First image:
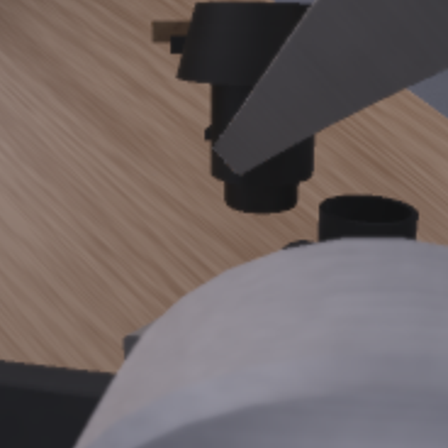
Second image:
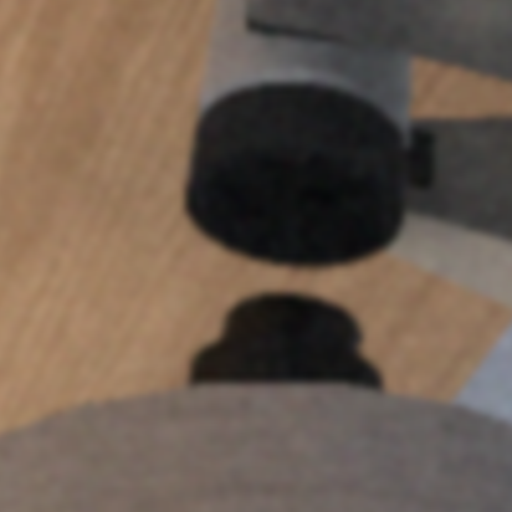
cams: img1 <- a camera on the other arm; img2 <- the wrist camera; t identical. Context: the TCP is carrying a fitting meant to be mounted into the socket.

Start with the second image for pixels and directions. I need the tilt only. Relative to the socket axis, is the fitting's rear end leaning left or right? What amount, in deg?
0 degrees
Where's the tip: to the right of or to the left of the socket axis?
Right
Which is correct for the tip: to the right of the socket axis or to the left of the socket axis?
Right
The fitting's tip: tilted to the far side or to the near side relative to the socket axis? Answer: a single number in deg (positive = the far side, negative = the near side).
0
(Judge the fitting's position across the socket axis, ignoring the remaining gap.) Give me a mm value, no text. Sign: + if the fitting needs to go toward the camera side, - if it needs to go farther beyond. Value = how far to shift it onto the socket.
24.4
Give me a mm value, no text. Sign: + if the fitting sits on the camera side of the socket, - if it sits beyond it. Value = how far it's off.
-24.4
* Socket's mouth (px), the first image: (369, 208)
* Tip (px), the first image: (261, 202)
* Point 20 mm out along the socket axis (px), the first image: (376, 121)
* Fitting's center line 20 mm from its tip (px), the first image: (263, 115)
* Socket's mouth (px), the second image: (293, 212)
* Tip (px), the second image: (293, 324)
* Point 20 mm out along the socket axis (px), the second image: (272, 388)
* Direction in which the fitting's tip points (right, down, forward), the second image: [0.14, -0.92, 0.36]
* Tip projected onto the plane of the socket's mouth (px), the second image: (293, 323)
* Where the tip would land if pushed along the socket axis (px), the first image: (261, 203)
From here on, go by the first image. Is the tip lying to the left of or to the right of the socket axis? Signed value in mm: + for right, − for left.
-24.5
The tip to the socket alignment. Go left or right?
Right
